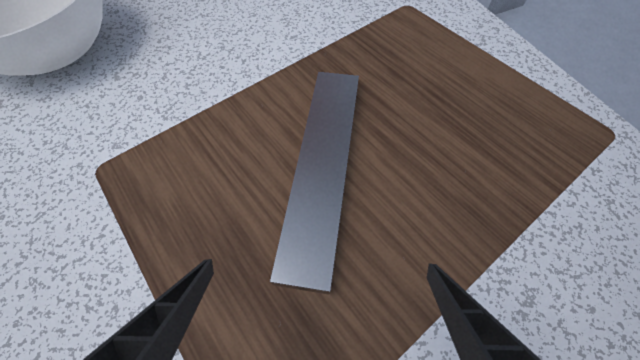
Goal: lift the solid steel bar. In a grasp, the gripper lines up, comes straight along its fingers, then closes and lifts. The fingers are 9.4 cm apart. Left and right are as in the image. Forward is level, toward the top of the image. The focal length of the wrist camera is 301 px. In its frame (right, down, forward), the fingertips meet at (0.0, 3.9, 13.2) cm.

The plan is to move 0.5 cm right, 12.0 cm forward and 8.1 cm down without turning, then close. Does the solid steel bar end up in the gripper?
No.

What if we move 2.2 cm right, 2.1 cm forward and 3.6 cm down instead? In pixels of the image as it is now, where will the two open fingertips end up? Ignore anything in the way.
(277, 244) and (440, 248)

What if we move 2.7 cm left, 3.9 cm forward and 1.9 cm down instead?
(187, 203) and (355, 206)
